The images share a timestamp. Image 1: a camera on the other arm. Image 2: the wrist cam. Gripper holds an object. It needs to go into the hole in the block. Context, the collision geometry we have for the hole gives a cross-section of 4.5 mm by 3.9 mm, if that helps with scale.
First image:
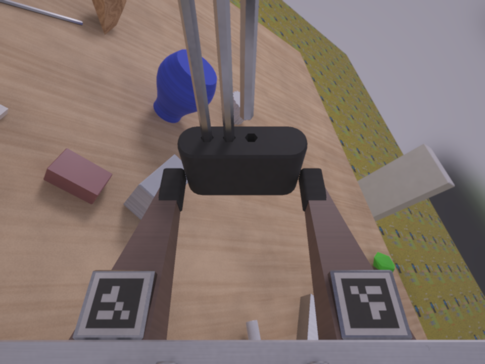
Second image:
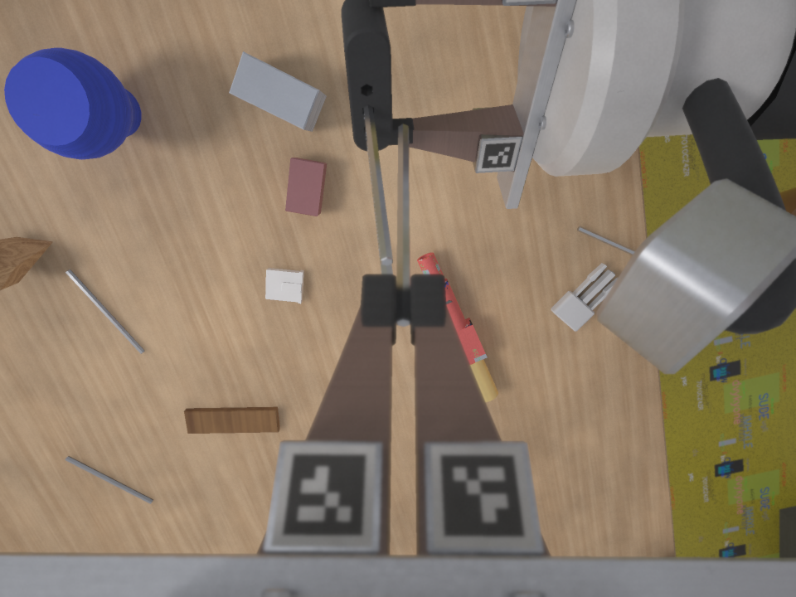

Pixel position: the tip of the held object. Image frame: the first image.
(246, 116)
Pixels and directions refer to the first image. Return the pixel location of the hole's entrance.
(251, 137)
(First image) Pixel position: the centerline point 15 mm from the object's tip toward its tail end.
(248, 62)
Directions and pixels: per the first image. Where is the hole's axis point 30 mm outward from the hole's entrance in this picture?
(254, 57)
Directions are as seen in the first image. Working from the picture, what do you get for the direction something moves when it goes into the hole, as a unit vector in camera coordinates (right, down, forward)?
[0.00, 0.55, 0.84]
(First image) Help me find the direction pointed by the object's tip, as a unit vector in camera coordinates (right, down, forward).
[-0.01, 0.64, 0.77]
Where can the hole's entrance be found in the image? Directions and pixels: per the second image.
(366, 90)
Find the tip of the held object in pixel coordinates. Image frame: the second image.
(403, 128)
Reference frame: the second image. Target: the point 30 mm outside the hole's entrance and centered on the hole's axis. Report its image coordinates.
(374, 148)
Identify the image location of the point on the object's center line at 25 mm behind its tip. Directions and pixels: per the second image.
(403, 182)
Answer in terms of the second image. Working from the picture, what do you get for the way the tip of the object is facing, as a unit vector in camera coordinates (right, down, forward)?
[0.01, -0.82, 0.57]
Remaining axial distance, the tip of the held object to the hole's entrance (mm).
19 mm
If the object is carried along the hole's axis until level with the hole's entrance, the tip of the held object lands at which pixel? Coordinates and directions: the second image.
(397, 93)
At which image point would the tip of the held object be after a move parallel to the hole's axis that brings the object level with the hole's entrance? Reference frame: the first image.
(245, 160)
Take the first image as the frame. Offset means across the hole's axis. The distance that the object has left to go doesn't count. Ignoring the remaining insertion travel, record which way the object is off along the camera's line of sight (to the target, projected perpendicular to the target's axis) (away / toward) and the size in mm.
Toward, 10 mm
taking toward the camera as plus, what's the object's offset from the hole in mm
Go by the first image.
+10 mm
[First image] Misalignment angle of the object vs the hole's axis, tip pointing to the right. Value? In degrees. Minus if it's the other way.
0
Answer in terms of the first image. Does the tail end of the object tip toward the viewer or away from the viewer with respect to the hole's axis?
Away
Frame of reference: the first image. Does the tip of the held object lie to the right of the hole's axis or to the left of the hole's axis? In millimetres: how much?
2 mm left
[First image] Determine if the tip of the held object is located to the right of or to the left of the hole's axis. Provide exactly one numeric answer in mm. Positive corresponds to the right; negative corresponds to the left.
-2
